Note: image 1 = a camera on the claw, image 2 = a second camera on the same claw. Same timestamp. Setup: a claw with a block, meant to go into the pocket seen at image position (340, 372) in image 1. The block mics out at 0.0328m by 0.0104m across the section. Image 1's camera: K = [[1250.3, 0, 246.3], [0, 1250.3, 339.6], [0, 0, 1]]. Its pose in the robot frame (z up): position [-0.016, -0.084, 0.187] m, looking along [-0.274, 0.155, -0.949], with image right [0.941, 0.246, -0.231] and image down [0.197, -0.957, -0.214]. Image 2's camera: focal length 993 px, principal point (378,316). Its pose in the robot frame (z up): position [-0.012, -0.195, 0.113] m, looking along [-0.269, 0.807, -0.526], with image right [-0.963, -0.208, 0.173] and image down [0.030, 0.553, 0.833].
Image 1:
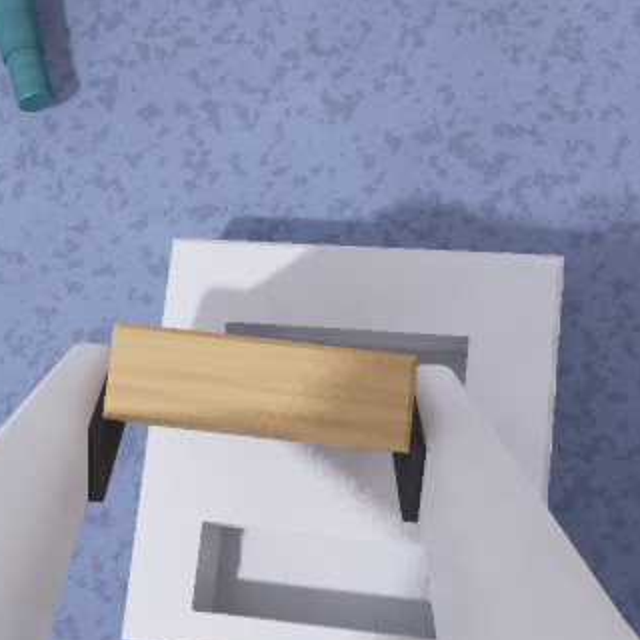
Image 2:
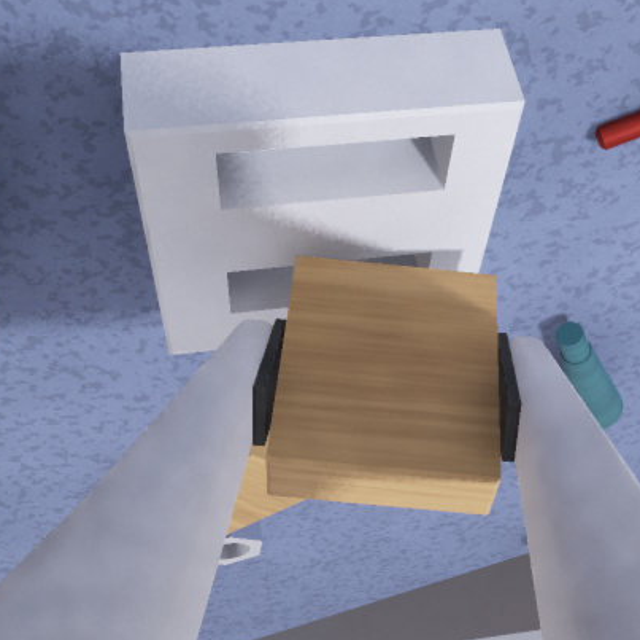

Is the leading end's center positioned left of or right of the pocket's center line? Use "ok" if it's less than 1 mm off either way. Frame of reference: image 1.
Left

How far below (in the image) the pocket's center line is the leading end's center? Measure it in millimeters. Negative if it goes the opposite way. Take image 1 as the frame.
4

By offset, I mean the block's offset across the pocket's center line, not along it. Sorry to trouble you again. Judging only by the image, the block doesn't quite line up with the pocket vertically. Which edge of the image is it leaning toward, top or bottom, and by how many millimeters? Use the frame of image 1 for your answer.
Bottom, 4 mm

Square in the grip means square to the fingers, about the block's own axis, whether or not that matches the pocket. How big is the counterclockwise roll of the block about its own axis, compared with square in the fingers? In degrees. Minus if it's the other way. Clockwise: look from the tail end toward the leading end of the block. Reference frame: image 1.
-3

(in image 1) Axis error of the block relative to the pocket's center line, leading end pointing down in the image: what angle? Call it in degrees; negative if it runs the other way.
-8

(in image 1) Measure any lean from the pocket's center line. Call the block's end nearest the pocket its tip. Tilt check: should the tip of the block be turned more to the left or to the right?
right

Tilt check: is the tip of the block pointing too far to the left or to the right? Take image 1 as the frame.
left

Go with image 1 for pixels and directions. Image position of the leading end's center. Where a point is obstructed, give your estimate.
(259,399)

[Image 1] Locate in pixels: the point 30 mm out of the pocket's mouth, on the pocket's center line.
(299,323)

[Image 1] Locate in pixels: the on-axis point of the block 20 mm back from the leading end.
(260,393)

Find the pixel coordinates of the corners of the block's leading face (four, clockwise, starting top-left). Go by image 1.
(150,354), (377,379), (370,446), (142,419)

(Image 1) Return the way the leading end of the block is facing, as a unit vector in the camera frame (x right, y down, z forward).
[0.01, 0.08, 1.00]

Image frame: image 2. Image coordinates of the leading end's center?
(393,283)

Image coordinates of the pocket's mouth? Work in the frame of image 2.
(330,283)

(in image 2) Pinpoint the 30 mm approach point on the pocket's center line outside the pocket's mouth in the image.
(358,439)

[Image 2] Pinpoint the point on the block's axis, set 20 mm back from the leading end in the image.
(387,380)

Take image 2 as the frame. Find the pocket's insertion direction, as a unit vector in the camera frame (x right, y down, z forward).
[-0.17, -0.83, 0.53]

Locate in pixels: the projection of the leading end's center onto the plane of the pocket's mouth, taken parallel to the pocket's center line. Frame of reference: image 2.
(388,258)

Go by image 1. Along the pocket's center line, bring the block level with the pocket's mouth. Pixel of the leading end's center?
(268,406)

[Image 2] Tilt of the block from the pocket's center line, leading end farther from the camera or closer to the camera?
Farther

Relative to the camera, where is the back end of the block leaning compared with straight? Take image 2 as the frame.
Toward the camera
